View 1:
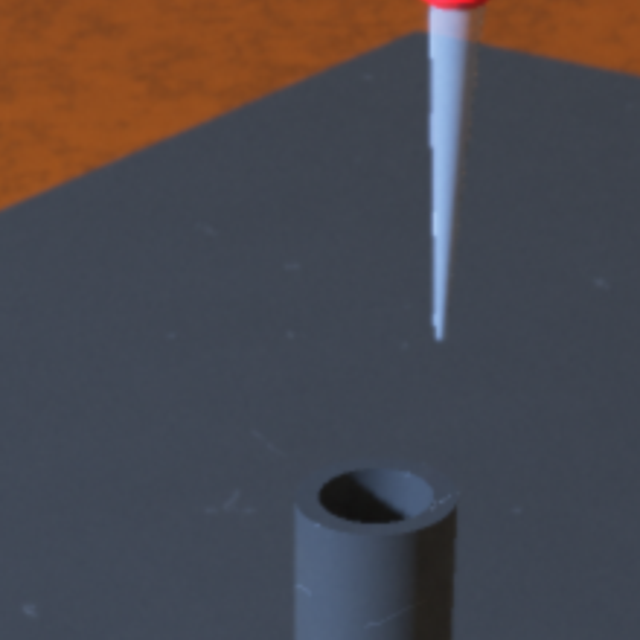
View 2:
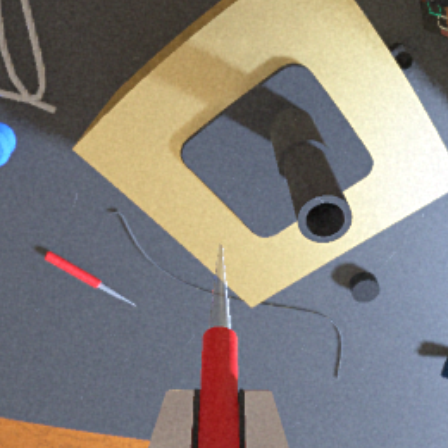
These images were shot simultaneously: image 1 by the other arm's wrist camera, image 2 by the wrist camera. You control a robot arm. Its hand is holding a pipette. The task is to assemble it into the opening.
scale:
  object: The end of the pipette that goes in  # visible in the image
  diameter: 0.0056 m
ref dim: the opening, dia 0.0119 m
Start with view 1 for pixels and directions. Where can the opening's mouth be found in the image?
(375, 495)
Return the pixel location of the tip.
(440, 337)
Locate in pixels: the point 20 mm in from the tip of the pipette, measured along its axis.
(449, 165)
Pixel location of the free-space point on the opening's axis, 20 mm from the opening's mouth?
(378, 314)
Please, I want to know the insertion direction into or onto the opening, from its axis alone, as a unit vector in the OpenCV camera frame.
[0.07, 0.80, 0.60]
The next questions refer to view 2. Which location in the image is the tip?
(220, 245)
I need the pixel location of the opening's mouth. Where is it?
(325, 220)
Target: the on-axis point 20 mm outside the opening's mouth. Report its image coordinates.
(338, 260)
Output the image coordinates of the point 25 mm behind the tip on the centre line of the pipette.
(219, 300)
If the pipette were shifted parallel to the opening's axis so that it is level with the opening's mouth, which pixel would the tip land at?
(220, 239)
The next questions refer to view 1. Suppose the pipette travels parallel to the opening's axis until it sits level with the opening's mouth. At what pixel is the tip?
(439, 365)
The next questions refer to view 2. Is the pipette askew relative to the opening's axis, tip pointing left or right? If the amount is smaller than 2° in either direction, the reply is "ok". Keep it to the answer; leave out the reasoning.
ok
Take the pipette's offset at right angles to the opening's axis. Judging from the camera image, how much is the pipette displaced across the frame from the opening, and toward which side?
32 mm toward the left
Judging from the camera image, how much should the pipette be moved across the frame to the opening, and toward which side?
32 mm toward the right
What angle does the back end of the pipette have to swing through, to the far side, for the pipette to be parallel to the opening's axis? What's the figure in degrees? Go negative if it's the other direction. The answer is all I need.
+1
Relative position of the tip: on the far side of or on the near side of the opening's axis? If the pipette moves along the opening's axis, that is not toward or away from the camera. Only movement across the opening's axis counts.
Far side
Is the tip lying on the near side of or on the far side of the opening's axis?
Far side
